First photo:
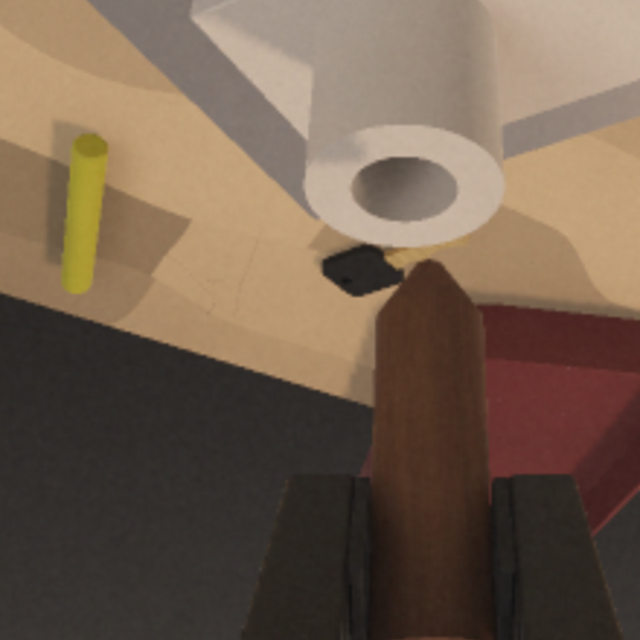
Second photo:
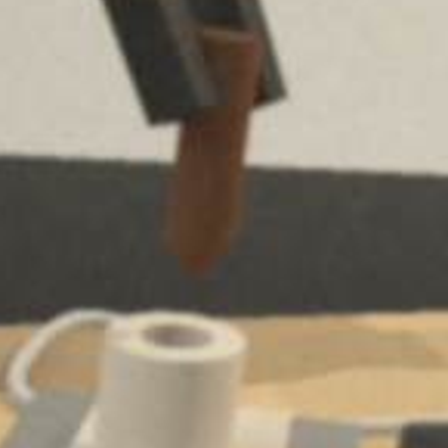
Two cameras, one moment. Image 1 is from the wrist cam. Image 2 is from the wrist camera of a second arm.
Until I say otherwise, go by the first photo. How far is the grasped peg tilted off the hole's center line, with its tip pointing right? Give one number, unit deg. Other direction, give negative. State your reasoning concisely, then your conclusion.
Tip at x=429, y=267
30 mm back along its center line: x=430, y=484
If it were straight, that would be at x=429, y=484
The difference has a component of 1.0 px right
At about 8.68 px/mm, that's 1.0 / 8.68 = 0.1 mm
Its rear end leans asin(0.1 / 30) = 0° that way
Answer: 0
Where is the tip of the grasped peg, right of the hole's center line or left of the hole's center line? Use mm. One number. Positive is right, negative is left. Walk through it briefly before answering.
Tip at x=429, y=267, hole at x=404, y=190
Gap along the axis ≈ 12.6 mm
Pushed straight in, it lands at x=428, y=191
Its miss has a component of 24.4 px right
Scale that way ≈ 7.26 px/mm
Offset = 24.4 / 7.26 = 3.4 mm
Answer: 3.4
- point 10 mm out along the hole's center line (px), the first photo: x=403, y=250
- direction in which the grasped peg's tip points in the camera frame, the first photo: [-0.01, -0.83, 0.56]
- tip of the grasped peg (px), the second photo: x=195, y=273
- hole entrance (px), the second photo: x=176, y=336
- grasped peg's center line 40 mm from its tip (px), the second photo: x=220, y=78
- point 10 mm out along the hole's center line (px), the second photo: x=182, y=288
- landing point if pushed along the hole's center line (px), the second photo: x=187, y=332
